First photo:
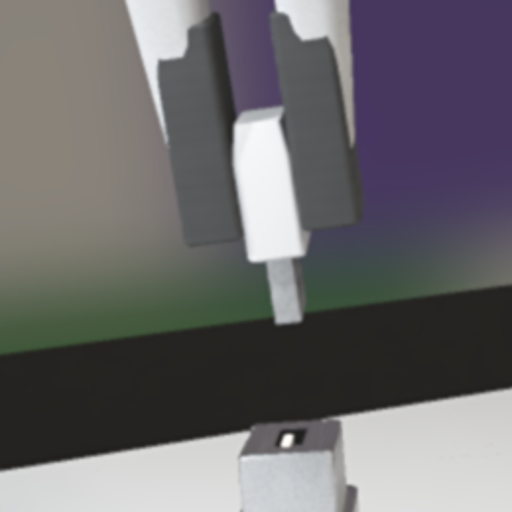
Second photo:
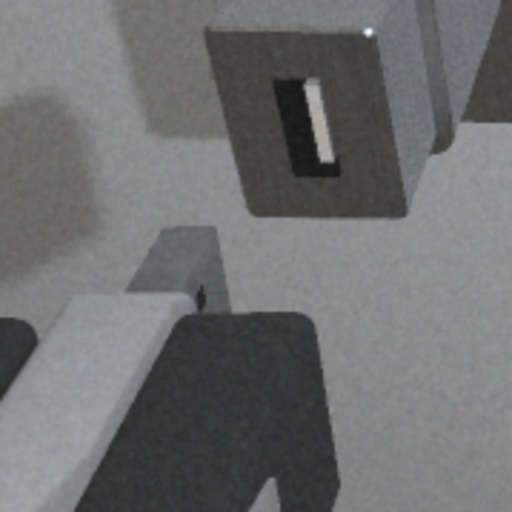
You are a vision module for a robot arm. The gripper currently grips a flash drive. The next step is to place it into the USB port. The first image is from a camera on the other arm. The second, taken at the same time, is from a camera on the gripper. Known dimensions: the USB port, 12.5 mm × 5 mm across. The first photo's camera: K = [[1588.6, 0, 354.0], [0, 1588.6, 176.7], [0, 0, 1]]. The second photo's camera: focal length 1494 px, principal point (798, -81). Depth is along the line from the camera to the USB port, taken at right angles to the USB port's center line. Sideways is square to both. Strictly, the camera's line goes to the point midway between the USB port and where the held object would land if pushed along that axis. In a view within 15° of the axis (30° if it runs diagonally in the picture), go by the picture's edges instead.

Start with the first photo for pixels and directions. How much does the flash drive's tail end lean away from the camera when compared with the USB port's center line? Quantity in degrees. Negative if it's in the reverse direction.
-7

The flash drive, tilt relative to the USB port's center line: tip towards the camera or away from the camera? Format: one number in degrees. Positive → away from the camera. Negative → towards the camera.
7

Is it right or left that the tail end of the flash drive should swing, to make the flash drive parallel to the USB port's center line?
right

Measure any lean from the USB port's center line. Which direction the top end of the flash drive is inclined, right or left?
It is inclined to the left.

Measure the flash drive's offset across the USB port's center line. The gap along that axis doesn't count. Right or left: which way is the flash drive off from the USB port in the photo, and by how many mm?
Right, 1.9 mm

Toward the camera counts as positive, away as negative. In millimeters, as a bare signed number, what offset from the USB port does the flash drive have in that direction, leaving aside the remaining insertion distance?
1.6
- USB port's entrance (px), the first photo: (291, 437)
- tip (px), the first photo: (291, 312)
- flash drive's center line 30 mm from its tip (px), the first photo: (265, 147)
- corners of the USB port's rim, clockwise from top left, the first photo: (280, 429), (307, 428), (302, 445), (273, 446)
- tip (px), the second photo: (201, 283)
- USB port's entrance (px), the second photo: (307, 128)
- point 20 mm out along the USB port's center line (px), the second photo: (238, 274)
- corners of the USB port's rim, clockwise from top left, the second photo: (271, 77), (322, 78), (342, 177), (293, 177)
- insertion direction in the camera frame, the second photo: [0.02, -0.51, 0.86]
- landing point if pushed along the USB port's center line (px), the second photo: (285, 117)
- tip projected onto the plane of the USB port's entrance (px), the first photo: (301, 438)
